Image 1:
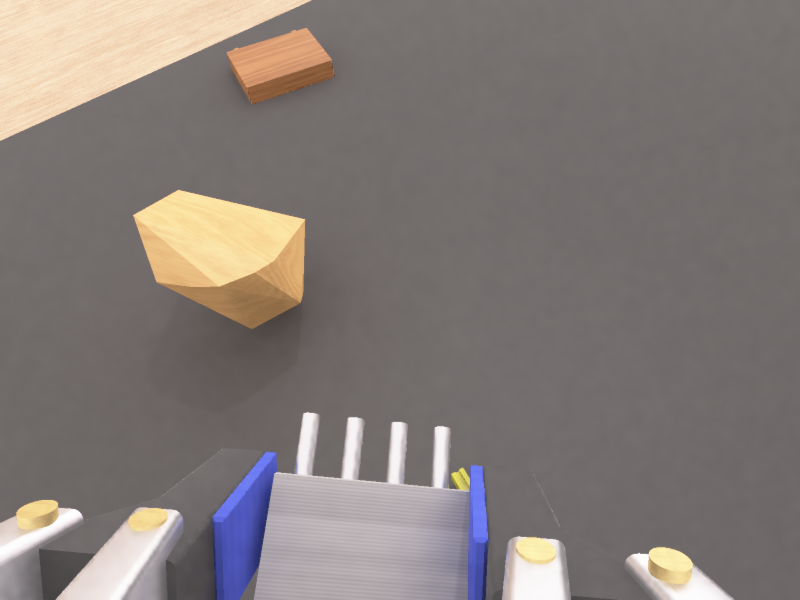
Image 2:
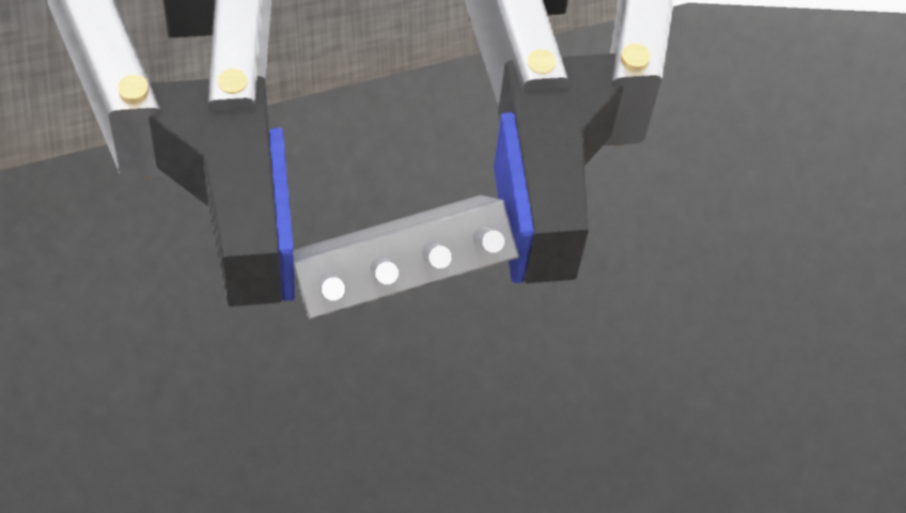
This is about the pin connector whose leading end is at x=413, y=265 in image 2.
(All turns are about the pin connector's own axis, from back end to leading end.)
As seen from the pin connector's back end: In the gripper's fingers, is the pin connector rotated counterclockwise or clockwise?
Clockwise
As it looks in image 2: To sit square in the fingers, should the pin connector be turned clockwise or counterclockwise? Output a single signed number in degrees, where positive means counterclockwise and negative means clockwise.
-12
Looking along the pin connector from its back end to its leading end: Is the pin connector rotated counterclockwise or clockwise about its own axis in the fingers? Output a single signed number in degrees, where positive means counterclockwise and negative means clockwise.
-12
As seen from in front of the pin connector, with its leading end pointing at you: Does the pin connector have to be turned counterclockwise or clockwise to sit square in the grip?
Clockwise
